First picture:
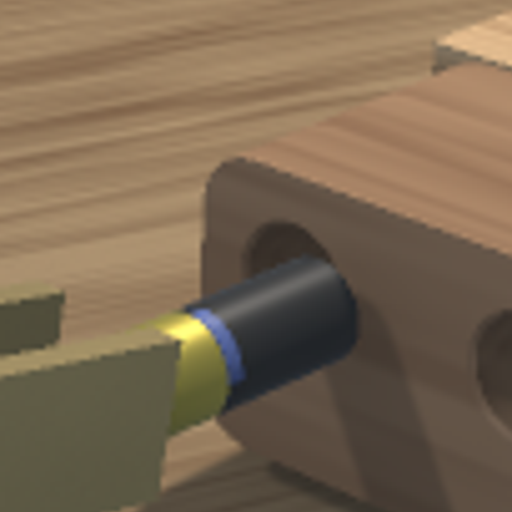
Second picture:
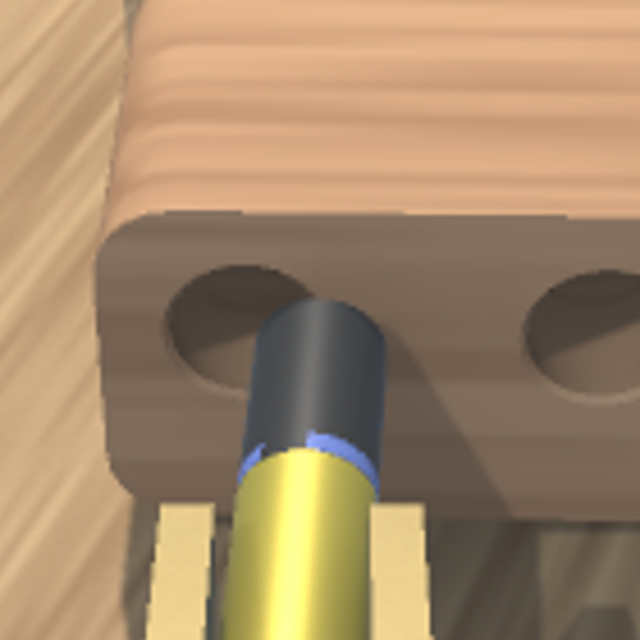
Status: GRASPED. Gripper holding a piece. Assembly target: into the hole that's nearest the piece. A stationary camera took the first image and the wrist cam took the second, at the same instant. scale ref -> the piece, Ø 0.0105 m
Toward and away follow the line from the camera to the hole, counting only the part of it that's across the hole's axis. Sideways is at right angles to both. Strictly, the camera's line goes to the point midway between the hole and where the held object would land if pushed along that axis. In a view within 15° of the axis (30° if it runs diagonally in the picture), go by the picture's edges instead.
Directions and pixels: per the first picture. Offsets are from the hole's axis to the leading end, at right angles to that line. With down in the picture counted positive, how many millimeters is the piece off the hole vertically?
3.0 mm
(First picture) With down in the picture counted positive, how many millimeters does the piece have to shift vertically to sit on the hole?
-3.0 mm
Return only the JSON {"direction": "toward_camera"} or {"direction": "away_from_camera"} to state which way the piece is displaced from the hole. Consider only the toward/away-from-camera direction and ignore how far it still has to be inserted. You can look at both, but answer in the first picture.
{"direction": "toward_camera"}
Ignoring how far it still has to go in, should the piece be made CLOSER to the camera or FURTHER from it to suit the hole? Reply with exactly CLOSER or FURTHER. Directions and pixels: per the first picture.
FURTHER
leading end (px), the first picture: (321, 308)
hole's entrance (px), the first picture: (291, 287)
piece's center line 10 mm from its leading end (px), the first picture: (251, 338)
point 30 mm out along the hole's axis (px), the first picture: (81, 383)
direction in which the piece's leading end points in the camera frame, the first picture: [0.71, -0.17, 0.68]
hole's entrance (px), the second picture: (246, 333)
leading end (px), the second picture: (321, 349)
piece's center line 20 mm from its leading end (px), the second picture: (306, 515)
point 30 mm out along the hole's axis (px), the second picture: (226, 589)
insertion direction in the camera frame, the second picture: [0.02, -0.67, 0.74]
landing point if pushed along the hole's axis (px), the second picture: (322, 328)
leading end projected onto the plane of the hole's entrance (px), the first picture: (339, 300)
